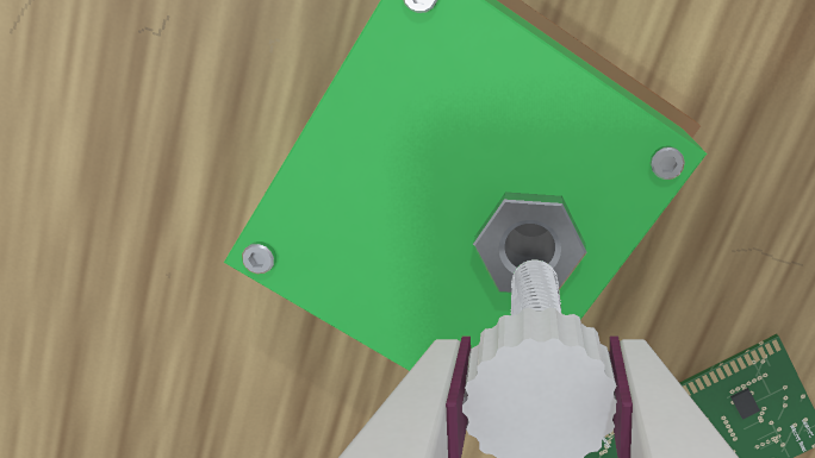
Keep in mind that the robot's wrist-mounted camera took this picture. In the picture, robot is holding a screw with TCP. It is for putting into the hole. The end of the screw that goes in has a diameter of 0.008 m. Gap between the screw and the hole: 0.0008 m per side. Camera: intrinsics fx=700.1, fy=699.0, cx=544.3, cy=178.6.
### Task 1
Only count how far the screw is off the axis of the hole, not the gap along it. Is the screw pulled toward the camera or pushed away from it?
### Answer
pushed
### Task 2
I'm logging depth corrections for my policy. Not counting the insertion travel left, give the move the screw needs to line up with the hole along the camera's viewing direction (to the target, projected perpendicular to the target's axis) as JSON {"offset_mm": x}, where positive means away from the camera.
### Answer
{"offset_mm": -1}
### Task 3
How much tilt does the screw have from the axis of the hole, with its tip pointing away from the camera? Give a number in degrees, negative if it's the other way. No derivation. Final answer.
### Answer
-1
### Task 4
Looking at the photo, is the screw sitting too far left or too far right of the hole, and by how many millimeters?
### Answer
Too far right, 1 mm
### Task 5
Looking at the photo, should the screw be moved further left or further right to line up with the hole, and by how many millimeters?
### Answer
Further left, 1 mm
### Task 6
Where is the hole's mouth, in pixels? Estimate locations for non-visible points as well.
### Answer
(529, 249)
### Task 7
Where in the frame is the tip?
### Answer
(534, 280)
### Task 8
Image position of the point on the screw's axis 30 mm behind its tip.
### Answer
(539, 378)
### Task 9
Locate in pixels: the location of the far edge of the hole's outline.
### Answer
(528, 273)
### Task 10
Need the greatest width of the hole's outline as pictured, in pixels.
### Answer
51 px
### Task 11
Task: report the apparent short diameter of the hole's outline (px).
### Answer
48 px
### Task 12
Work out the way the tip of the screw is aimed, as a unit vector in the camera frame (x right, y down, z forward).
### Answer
[-0.04, -0.29, 0.96]
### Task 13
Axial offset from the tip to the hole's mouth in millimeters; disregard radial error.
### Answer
11 mm
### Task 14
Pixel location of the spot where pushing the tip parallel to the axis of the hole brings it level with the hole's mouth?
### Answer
(535, 255)
